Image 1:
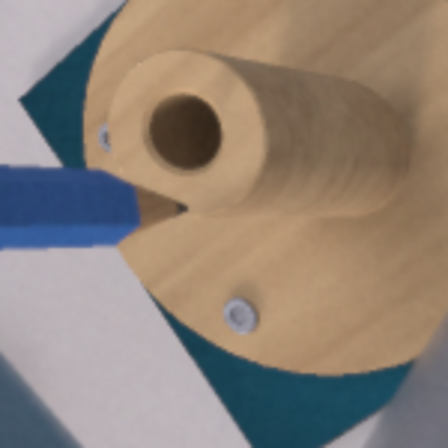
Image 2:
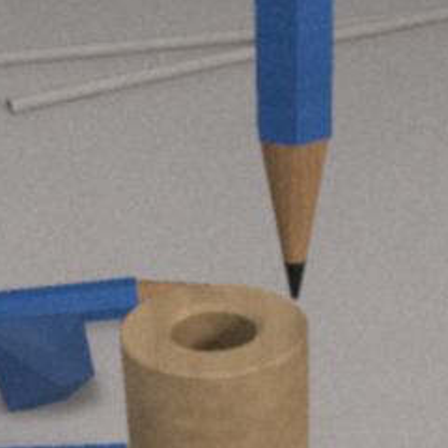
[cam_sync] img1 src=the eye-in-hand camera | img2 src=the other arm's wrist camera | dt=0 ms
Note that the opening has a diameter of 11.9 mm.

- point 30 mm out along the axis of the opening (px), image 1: x=83, y=121

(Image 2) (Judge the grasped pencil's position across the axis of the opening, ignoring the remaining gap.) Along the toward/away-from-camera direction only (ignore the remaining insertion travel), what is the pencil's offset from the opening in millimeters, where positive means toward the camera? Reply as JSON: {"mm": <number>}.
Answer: {"mm": 4}

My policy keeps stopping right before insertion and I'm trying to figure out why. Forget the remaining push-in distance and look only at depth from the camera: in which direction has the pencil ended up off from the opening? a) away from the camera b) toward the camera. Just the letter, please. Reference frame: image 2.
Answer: b
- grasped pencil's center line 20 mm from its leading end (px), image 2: x=294, y=152
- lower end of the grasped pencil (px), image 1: x=185, y=208
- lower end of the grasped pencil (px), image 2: x=294, y=297
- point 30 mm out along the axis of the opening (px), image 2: x=204, y=114
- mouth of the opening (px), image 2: x=213, y=326
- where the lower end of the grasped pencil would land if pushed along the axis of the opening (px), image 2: x=295, y=339
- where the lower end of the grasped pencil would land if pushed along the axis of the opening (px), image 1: x=204, y=208
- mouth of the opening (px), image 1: x=182, y=131
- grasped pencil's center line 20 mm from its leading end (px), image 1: x=118, y=207
